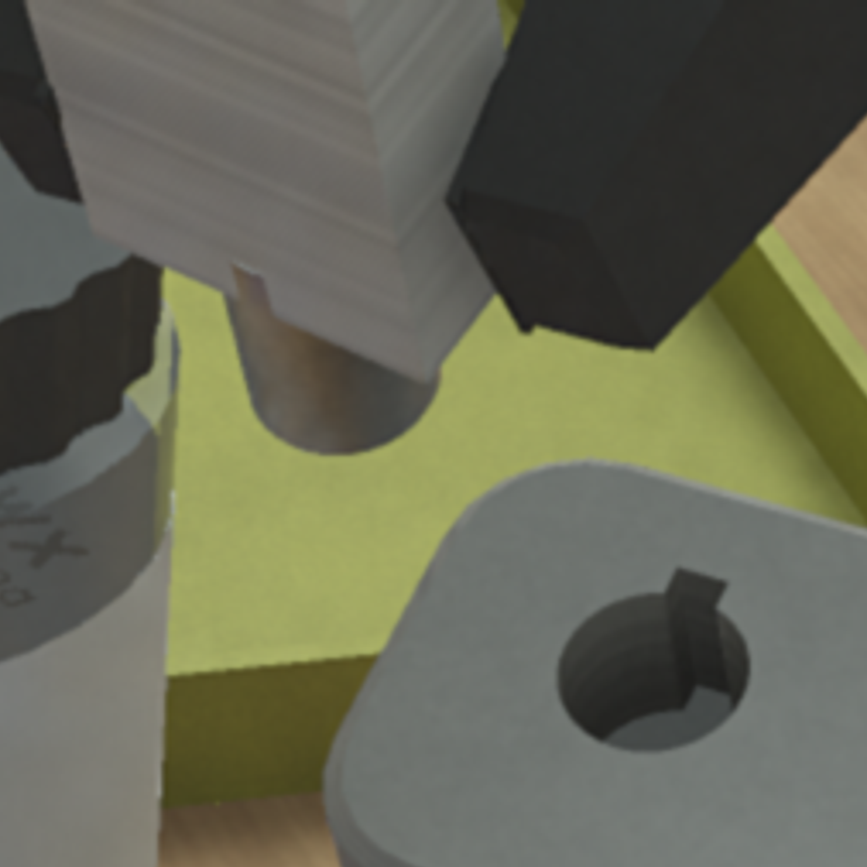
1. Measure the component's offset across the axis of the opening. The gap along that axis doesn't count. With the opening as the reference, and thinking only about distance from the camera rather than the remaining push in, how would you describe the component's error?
Further from the camera than the target
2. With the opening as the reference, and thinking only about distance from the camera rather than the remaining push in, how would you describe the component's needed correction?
Closer to the camera
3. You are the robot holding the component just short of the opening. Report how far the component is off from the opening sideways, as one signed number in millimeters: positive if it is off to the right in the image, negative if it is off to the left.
-11.5 mm
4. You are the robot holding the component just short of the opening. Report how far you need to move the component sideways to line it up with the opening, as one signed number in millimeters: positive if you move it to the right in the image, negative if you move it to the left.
+11.5 mm
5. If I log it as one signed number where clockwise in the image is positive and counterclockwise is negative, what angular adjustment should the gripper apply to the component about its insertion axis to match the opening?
-9°
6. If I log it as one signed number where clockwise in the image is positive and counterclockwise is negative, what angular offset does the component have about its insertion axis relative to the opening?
9°
